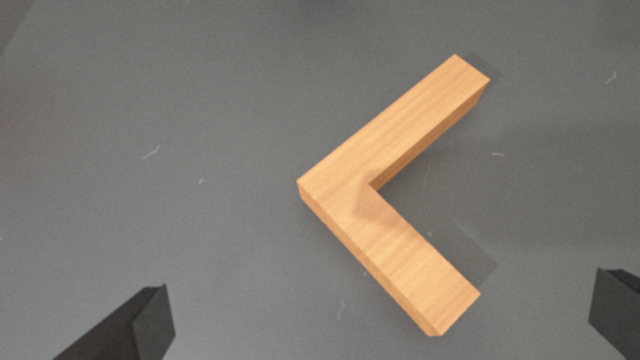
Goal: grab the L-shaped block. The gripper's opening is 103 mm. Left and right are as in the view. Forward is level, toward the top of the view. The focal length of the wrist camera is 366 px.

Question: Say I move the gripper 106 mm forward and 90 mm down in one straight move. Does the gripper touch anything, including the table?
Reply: Yes

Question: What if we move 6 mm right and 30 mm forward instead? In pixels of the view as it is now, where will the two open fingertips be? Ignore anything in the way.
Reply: [209, 199] and [582, 182]

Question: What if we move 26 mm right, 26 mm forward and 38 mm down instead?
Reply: [295, 242] and [578, 231]
